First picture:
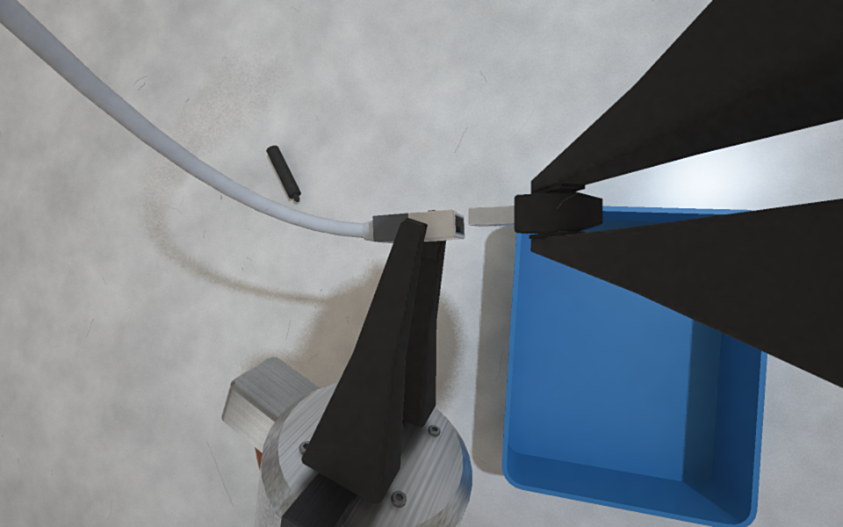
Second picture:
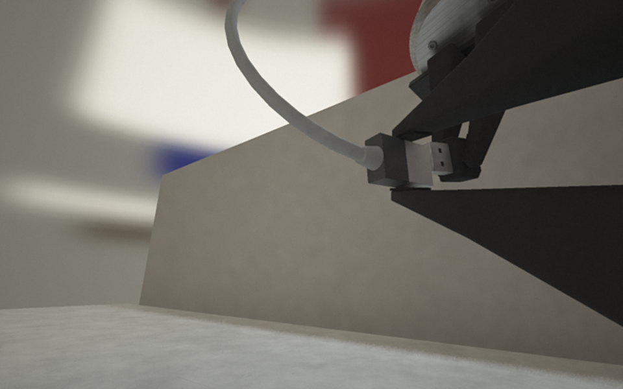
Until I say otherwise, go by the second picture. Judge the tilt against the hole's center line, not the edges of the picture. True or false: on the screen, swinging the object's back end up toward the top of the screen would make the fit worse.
True
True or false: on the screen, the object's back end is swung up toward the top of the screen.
True
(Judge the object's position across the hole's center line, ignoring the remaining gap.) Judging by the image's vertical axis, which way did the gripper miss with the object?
Up
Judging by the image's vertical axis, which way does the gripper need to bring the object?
Down
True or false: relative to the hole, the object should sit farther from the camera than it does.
False
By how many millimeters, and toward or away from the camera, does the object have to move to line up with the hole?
3.8 mm toward the camera.
